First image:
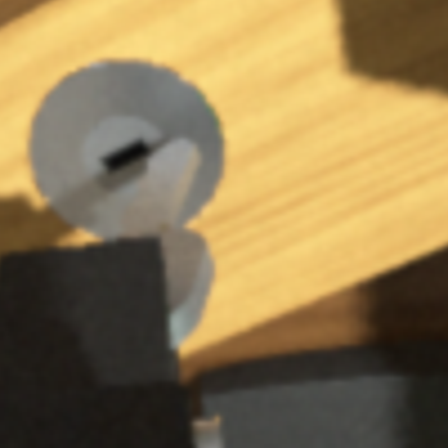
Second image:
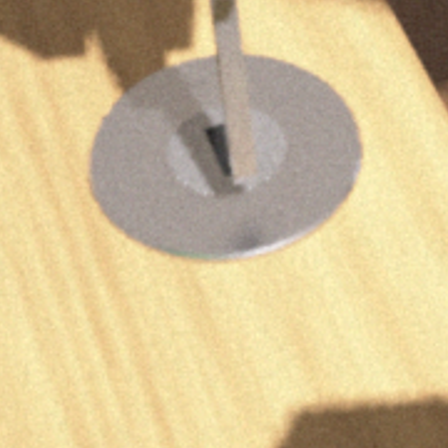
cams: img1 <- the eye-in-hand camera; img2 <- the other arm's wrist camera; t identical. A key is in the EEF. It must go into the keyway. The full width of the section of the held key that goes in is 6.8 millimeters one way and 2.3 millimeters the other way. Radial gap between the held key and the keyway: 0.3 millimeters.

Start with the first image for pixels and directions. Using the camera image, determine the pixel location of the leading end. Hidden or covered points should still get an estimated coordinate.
[179, 148]

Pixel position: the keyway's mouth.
[125, 155]

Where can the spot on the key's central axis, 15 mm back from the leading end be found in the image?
[157, 196]

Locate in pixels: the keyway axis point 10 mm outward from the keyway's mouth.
[119, 182]

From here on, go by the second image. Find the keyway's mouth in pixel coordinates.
[227, 148]

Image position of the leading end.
[244, 176]

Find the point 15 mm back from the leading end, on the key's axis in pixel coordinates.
[230, 67]

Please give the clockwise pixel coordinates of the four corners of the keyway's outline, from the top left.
[203, 129], [229, 121], [250, 169], [224, 177]

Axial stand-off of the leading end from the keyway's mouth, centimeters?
0.58 cm

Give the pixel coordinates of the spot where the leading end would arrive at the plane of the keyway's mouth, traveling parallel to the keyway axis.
[247, 209]

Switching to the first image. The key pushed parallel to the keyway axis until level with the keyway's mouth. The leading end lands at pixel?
[180, 133]

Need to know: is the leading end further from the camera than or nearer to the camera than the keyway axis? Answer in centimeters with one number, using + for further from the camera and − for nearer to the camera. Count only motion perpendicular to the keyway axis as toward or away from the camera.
-0.50

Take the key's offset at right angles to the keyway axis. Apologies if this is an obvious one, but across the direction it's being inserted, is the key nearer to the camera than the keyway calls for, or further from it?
nearer

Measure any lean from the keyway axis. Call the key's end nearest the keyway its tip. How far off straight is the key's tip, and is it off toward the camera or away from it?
5°, toward the camera

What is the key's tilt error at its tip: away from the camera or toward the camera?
The tip is off by 5° toward the camera.

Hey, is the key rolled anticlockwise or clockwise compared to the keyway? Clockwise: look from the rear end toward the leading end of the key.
clockwise

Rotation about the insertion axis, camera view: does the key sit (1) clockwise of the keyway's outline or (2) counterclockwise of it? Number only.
1

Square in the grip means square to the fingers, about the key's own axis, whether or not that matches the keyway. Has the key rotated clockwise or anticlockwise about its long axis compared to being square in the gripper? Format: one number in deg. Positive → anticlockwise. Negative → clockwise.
14

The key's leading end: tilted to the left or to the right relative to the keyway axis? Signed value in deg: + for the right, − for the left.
8

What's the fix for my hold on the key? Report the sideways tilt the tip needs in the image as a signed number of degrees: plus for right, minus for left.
-8°

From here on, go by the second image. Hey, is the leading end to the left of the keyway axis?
no

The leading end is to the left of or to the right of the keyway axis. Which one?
right

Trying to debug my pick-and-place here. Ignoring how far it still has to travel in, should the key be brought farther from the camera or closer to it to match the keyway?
Farther
